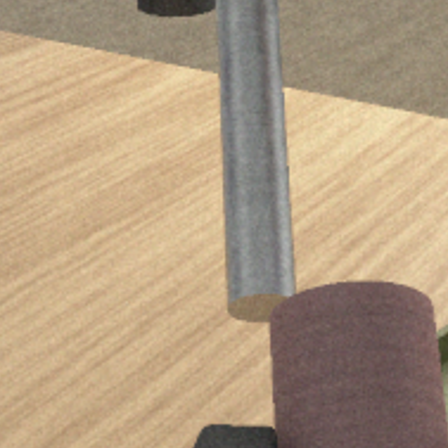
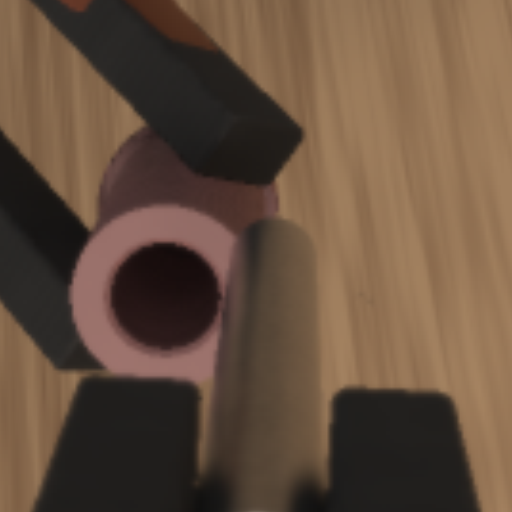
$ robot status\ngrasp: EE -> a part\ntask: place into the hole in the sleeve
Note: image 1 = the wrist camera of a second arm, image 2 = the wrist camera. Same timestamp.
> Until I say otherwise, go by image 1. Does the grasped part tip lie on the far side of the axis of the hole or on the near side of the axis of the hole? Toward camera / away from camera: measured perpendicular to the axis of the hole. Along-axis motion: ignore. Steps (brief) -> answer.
Image 1: tip at (262, 308), hole at (351, 316)
Image 2: tip at (273, 260), hole at (165, 297)
Let g be the gap along the axis, d the offset away from image 1's camera, and s the offset to the right in image 1
s ≈ -10.6 mm
In image 1 it looks 1.9 mm out along the axis: 0.92 g - 0.4 d - 0.02 s = 1.9
In image 2 it looks 9.5 mm across the axis (right is positive): 0.94 d - 0.33 s = 9.5
Solving: g = 4.6 mm, d = 6.4 mm
Answer: Far side
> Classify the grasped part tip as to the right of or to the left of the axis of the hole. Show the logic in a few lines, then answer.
Tip at (262, 308), hole at (351, 316)
Gap along the axis ≈ 4.7 mm
Pushed straight in, it lands at (264, 344)
Its miss has a component of 89.1 px left
Scale that way ≈ 8.43 px/mm
Offset = 89.1 / 8.43 = 10.6 mm
Answer: Left
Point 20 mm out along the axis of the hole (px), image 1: (339, 169)
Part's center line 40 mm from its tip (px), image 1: (249, 44)
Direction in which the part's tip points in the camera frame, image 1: [0.09, 0.90, -0.42]
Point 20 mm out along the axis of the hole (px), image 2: (149, 360)
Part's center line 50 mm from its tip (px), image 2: (264, 442)
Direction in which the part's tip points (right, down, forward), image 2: [-0.02, -0.18, 0.98]
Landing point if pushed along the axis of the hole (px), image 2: (274, 247)
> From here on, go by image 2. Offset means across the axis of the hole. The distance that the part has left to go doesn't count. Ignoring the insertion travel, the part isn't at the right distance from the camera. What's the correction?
Move it farther from the camera.
